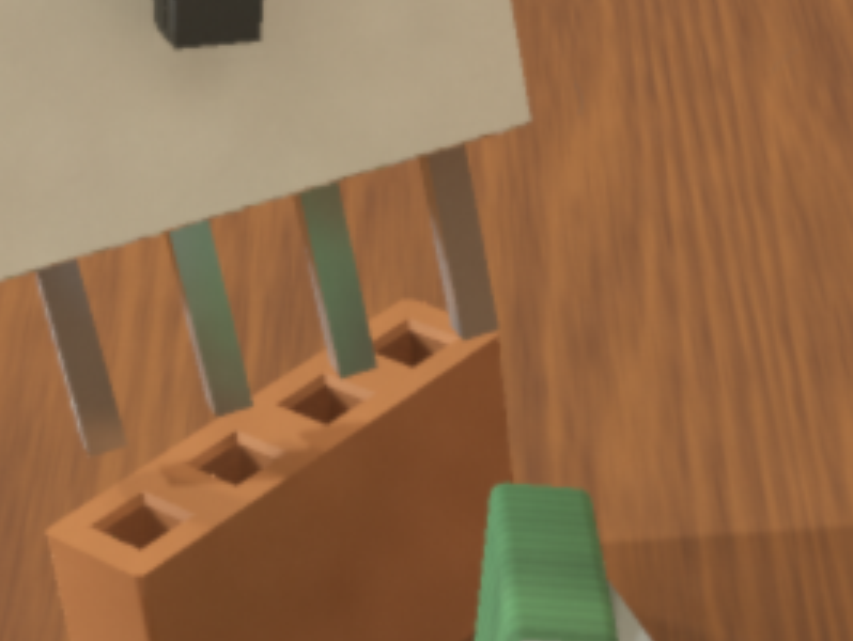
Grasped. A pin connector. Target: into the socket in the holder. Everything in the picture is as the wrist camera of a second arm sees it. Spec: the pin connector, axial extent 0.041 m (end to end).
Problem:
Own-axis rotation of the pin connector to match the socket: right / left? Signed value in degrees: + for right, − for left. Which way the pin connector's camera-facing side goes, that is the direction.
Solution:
+30.0
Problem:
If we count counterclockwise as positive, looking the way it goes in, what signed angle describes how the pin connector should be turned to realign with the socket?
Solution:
30.0°
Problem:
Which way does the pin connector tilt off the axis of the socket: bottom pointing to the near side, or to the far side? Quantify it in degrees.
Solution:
3.2° to the near side
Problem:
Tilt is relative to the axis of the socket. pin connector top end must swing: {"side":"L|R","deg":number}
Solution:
{"side":"R","deg":4.0}
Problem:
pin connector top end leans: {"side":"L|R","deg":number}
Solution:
{"side":"L","deg":4.0}
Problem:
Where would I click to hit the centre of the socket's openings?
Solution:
(281, 427)
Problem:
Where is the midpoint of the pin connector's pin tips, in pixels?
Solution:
(292, 384)
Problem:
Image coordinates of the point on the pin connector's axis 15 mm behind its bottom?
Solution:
(240, 163)
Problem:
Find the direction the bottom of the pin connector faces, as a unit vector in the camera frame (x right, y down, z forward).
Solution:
[0.17, 0.83, 0.53]
